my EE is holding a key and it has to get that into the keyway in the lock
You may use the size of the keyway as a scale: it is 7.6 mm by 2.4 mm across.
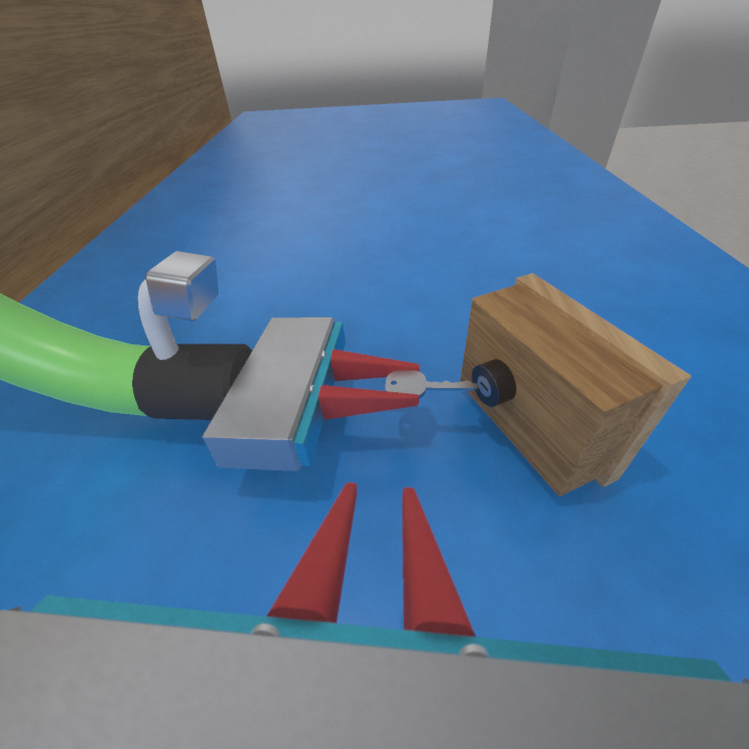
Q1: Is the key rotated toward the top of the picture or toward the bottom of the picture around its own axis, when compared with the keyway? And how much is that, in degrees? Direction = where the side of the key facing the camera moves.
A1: Can't tell exactly from this view: somewhere between 21 degrees up and 20 degrees down. I'd look again from closer, or from another side.
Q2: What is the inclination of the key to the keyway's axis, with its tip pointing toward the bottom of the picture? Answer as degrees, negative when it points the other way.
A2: 22
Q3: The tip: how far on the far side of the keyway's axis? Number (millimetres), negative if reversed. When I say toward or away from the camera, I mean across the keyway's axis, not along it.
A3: 3
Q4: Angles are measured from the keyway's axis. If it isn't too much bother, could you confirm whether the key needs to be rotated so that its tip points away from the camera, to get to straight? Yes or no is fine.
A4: Yes
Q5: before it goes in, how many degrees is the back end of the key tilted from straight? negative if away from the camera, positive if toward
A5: -21°
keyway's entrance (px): (484, 386)
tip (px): (478, 385)
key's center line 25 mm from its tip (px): (437, 385)
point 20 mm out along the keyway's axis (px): (456, 397)
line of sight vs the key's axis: 83 degrees
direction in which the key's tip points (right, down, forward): [0.99, 0.00, -0.14]
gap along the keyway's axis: 2 mm
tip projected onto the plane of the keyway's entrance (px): (481, 384)
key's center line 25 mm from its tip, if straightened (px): (443, 398)
